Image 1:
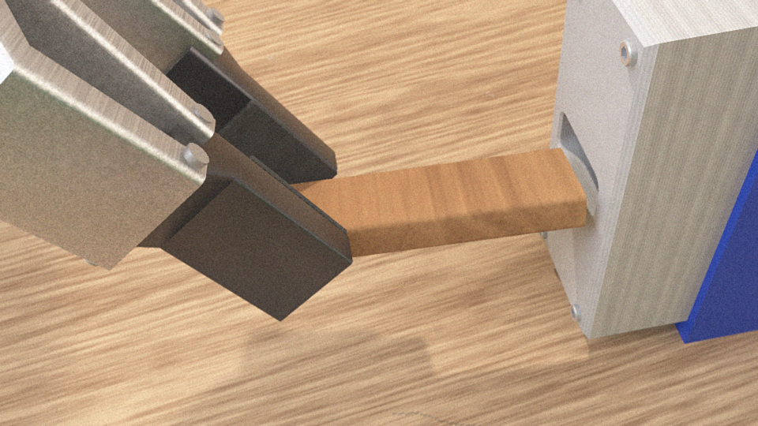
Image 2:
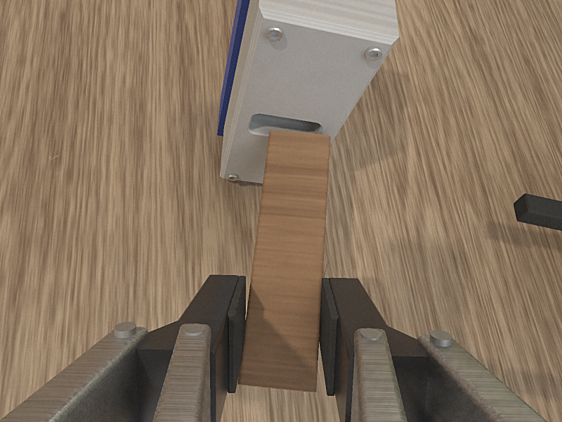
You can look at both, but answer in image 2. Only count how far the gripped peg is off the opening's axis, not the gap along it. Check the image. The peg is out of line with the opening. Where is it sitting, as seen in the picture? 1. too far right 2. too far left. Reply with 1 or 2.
1

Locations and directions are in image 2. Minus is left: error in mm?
5.6 mm

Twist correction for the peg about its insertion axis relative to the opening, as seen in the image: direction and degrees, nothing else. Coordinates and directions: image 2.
clockwise 13.6°

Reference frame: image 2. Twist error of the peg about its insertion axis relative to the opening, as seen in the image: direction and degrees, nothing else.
counterclockwise 13.6°

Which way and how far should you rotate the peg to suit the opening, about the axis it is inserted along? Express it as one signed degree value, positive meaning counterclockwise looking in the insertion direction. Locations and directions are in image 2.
-13.6°

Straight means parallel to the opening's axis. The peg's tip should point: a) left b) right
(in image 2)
a

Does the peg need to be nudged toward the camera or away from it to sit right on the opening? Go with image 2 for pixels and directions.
Toward it
